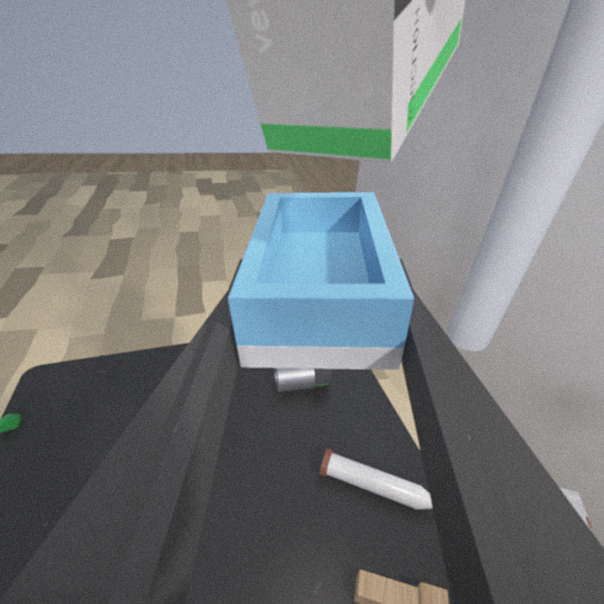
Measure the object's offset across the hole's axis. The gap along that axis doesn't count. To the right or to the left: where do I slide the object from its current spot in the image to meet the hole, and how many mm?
To the left, 13 mm
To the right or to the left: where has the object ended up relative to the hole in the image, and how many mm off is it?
To the right, 13 mm
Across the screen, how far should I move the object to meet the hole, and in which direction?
13 mm to the left
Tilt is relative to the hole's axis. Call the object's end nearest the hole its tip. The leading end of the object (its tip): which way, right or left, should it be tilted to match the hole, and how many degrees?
Left, 8°
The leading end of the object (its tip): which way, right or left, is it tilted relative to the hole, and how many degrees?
Right, 8°
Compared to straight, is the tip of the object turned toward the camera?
No
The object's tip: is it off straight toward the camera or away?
Away, by 17°.
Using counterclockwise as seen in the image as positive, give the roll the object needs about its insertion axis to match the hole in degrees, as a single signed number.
26
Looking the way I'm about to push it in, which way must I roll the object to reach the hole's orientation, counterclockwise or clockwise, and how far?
Counterclockwise, 26°.
